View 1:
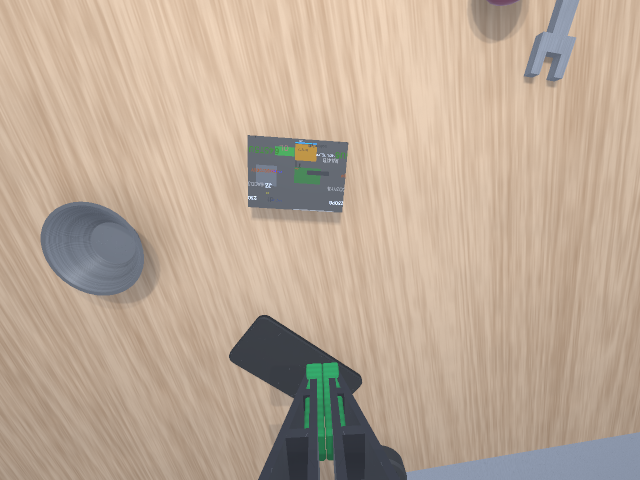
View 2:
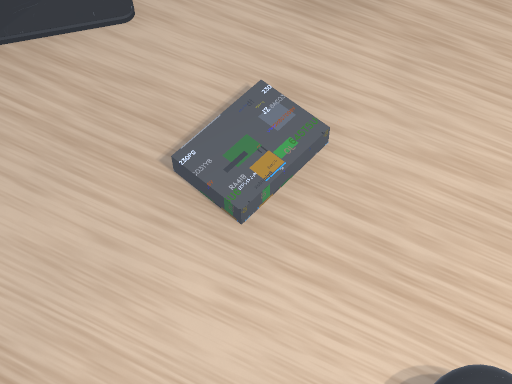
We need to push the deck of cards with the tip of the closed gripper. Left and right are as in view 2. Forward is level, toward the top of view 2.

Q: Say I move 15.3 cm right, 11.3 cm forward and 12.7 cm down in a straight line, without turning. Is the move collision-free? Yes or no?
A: Yes
